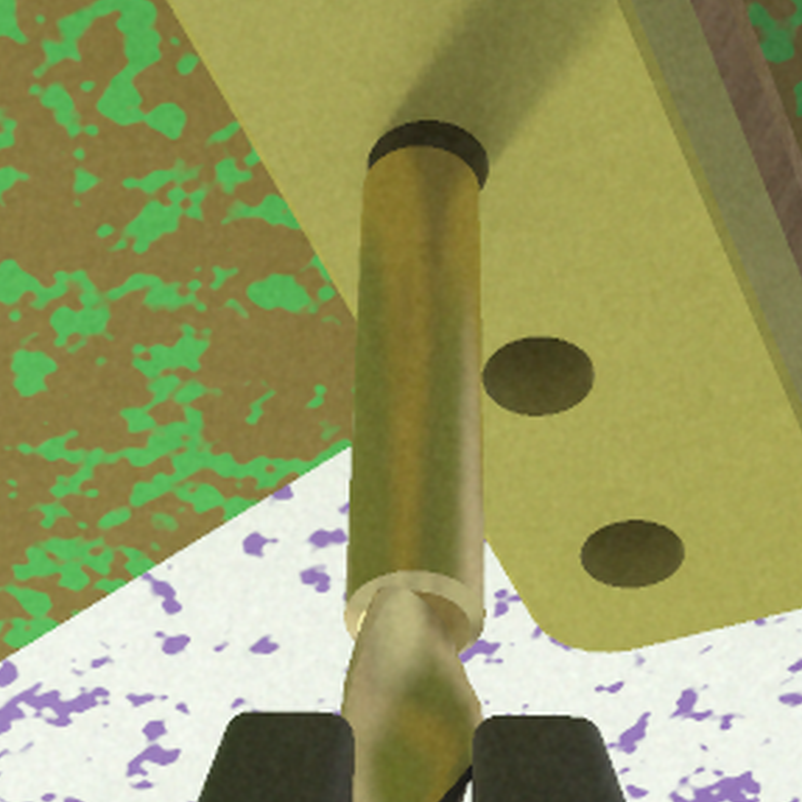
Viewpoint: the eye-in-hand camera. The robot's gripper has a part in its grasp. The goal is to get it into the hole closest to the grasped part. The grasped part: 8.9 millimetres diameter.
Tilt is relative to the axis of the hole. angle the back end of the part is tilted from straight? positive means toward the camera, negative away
+2°
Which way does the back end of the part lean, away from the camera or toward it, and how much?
Toward the camera, 2 degrees.
